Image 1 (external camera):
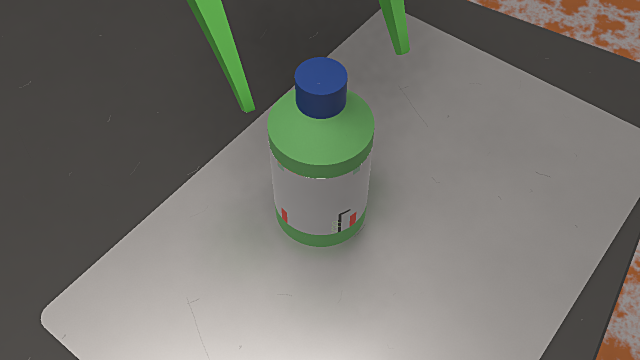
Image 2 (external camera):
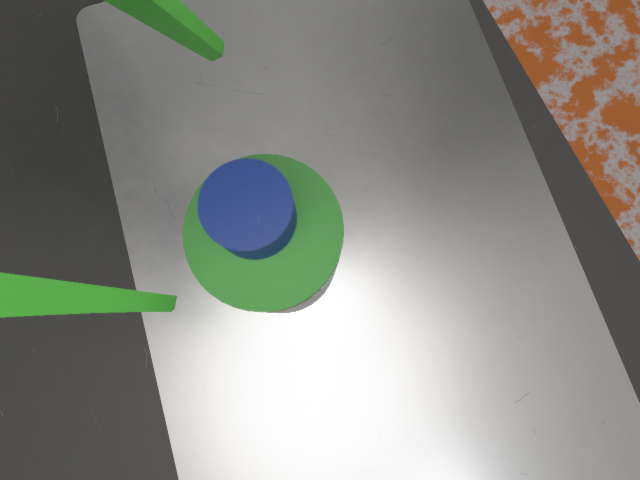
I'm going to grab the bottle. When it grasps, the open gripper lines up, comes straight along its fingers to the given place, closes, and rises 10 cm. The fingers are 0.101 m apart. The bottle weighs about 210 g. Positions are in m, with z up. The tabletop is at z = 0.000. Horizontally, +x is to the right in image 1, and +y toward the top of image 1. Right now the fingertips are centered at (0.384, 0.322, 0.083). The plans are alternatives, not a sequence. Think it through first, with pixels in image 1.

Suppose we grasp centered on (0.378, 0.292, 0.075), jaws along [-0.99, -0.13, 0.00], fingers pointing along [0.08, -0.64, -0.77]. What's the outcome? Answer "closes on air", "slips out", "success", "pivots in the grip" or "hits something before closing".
Open fingertips: (234, 135) and (401, 118)
Their height above the table: 0.075 m
Way in: clear.
The fingers overlap it by 0.026 m from their tips.
Width at the pads: 0.059 m
Once gripped, the pads press on it about 15° from head-on.
Weight: about 210 g
Center of mass: (320, 161)
The pads can hold that.
Answer: success

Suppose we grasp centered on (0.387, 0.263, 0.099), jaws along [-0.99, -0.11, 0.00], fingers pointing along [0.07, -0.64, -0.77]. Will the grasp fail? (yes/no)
Open fingertips: (243, 145) and (427, 129)
Their height above the table: 0.099 m
Way in: clear.
The fingers overlap it by 0.038 m from their tips.
Width at the pads: 0.028 m
Once gripped, the pads press on it head-on.
Weight: about 210 g
Center of mass: (320, 161)
The pads can hold that.
Answer: no
